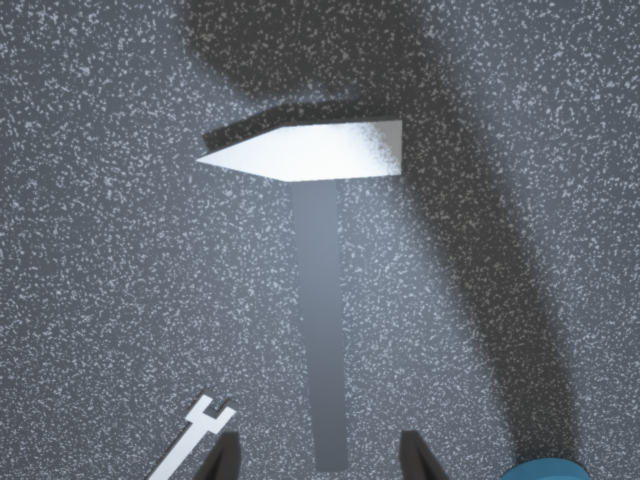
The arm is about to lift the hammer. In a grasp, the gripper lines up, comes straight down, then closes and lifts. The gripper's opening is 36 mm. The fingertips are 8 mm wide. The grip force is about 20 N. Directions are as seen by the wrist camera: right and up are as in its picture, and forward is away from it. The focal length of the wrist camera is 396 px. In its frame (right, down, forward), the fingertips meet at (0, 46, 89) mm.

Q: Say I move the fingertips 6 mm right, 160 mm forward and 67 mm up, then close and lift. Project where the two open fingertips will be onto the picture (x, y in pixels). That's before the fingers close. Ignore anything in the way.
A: (301, 206) and (358, 206)

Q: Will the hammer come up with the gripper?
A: No.
